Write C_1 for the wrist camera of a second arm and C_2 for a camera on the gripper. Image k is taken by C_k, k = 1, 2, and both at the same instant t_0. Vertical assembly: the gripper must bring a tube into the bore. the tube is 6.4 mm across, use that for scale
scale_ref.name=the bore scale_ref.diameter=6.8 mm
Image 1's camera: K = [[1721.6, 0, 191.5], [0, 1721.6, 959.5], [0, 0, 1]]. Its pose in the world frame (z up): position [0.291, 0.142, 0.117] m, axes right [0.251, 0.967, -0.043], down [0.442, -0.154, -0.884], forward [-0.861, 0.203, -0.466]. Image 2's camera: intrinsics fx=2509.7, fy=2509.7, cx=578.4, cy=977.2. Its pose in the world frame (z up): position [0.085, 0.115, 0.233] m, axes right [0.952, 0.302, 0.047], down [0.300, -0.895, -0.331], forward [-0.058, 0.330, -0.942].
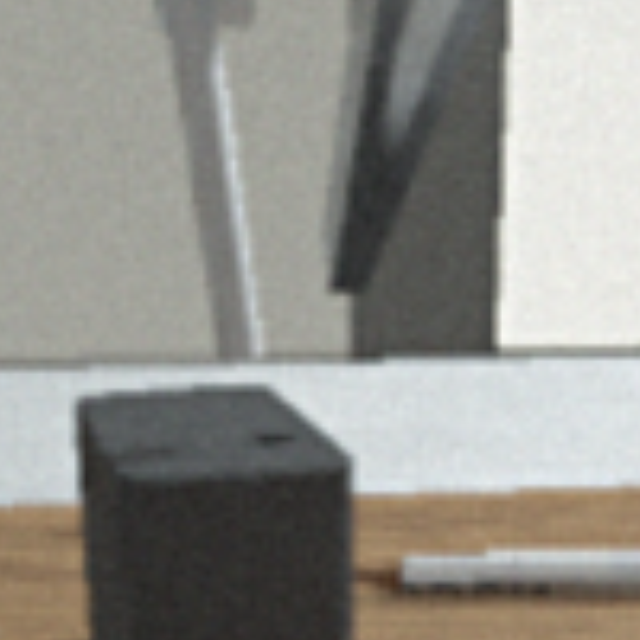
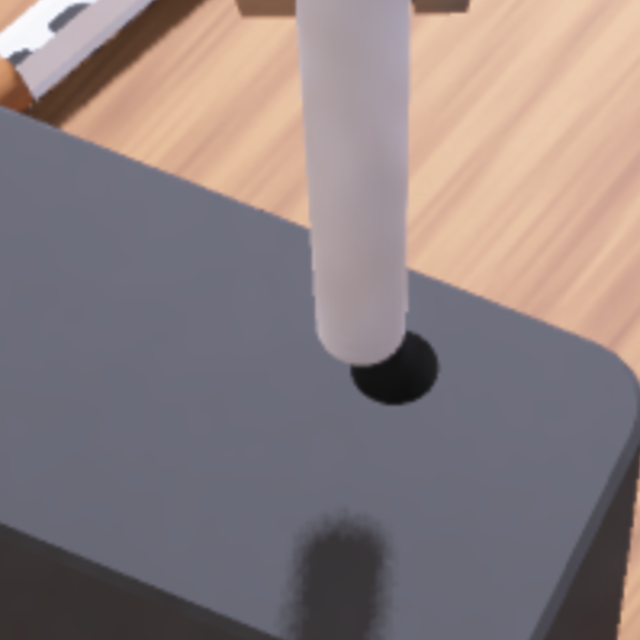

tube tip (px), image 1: (239, 356)
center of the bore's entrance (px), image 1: (272, 438)
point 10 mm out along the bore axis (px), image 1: (271, 366)
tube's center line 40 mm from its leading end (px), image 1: (193, 42)
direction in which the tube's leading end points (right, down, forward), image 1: [0.16, 0.82, 0.55]
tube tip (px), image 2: (361, 323)
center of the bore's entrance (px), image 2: (394, 366)
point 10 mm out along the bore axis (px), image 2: (391, 289)
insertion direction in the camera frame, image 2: [-0.05, 0.33, 0.94]
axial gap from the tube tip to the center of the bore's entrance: 0.0116 m
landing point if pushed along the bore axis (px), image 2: (366, 411)
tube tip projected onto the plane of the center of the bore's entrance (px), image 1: (242, 440)
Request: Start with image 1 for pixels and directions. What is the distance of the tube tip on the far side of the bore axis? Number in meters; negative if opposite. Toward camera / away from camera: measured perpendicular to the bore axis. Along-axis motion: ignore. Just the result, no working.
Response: -0.0005
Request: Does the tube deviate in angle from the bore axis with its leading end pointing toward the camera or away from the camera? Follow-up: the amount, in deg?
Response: away, 7°
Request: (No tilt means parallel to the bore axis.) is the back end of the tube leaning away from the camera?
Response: no
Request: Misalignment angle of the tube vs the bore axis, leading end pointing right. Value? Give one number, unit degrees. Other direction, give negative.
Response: +7
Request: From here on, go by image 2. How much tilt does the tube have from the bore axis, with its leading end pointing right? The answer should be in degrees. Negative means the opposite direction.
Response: -1
